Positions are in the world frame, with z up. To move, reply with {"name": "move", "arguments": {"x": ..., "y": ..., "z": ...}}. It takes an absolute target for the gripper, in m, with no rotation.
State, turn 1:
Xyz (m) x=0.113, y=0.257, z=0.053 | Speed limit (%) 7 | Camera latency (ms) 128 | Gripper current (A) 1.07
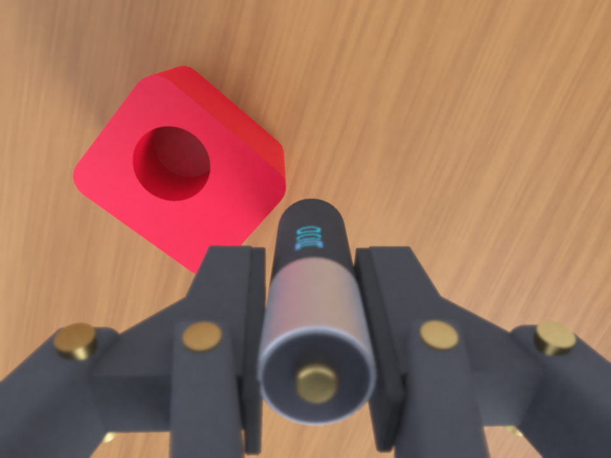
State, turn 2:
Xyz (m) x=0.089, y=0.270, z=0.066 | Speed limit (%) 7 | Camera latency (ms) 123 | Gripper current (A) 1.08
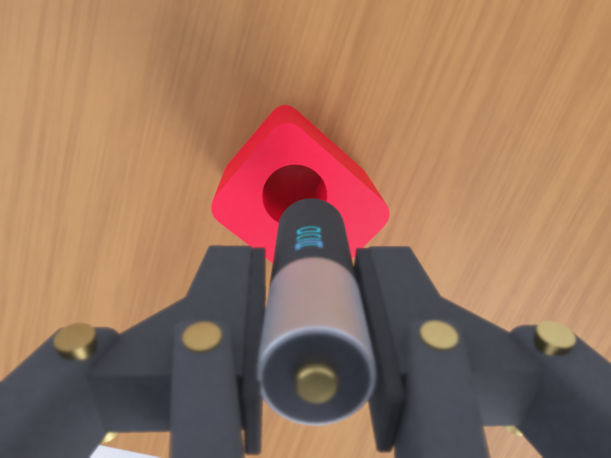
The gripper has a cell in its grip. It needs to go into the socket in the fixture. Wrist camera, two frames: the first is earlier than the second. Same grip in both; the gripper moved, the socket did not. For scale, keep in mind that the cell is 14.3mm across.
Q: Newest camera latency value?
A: 123 ms

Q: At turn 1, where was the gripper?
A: x=0.113, y=0.257, z=0.053
